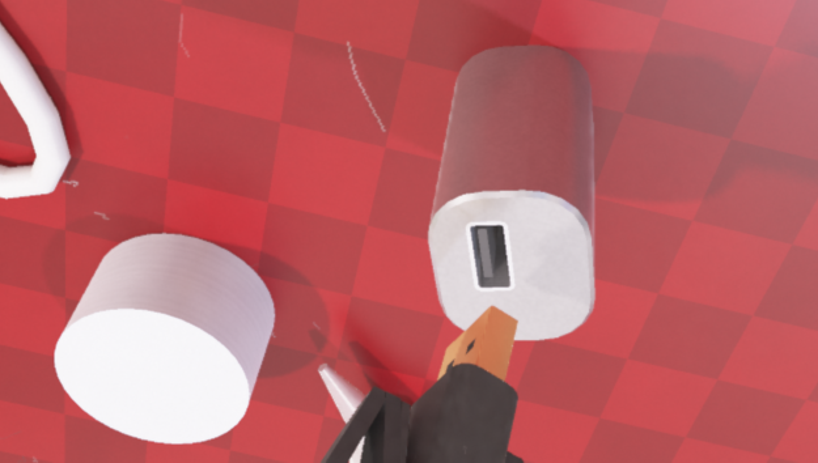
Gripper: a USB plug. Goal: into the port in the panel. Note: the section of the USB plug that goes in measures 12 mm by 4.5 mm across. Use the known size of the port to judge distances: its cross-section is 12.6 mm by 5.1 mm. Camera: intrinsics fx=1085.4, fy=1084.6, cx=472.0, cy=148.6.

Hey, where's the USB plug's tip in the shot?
[482, 334]
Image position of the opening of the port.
[490, 256]
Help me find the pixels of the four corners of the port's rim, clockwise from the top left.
[469, 225], [503, 224], [511, 287], [478, 288]
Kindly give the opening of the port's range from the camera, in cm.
16.3 cm
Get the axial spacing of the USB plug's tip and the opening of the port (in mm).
16 mm
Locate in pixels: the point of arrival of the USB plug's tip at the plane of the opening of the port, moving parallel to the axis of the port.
[490, 256]
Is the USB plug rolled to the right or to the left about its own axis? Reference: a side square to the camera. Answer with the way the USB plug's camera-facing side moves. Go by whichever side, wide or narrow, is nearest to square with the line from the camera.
Right
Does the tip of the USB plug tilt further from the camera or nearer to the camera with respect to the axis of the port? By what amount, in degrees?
Nearer, 1 degree
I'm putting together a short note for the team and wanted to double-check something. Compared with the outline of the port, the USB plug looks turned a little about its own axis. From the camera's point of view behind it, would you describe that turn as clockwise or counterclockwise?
Clockwise
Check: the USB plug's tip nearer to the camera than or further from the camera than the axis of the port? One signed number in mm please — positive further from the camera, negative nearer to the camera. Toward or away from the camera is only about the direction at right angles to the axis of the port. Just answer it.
0
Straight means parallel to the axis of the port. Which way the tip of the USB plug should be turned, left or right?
It should be turned to the left.
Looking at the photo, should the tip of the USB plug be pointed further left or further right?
It should be pointed further left.
